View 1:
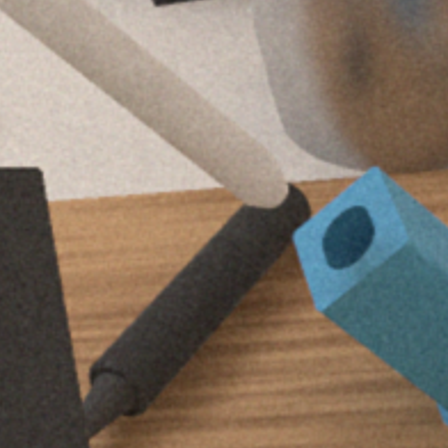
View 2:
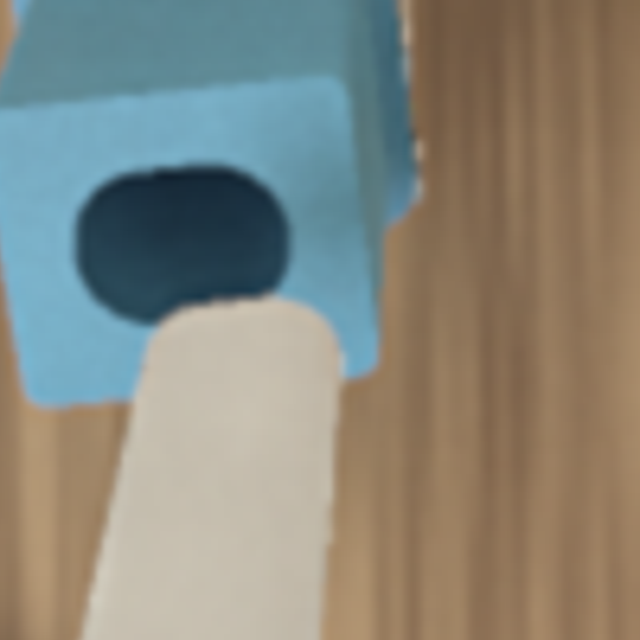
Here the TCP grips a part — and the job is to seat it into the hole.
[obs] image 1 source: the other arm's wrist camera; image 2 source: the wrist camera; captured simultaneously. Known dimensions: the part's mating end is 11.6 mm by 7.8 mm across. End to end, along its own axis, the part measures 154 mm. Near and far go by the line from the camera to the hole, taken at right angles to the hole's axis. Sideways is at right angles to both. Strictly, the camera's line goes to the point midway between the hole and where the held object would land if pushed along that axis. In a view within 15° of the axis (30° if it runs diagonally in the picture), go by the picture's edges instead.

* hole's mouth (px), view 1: [347, 237]
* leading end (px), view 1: [275, 192]
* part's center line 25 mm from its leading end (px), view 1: [166, 104]
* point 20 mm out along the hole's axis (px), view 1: [267, 172]
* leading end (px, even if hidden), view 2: [246, 343]
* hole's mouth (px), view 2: [182, 245]
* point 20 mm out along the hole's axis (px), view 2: [159, 355]
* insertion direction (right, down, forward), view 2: [0.00, -0.54, 0.84]
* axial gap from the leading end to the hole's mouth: 19 mm
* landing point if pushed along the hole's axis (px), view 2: [262, 238]
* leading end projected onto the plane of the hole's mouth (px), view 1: [354, 255]
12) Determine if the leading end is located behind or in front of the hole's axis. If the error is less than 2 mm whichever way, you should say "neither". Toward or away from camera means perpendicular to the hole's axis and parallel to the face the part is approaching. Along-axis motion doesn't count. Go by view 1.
in front
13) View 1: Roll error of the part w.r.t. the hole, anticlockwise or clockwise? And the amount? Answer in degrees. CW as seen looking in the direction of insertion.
1° anticlockwise
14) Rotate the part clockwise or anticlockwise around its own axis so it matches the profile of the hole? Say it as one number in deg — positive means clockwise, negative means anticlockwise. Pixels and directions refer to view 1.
1
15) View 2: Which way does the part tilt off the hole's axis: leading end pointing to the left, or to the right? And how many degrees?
0°
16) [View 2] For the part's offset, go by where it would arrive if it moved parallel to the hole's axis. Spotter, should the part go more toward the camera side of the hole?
No
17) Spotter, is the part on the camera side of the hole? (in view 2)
Yes
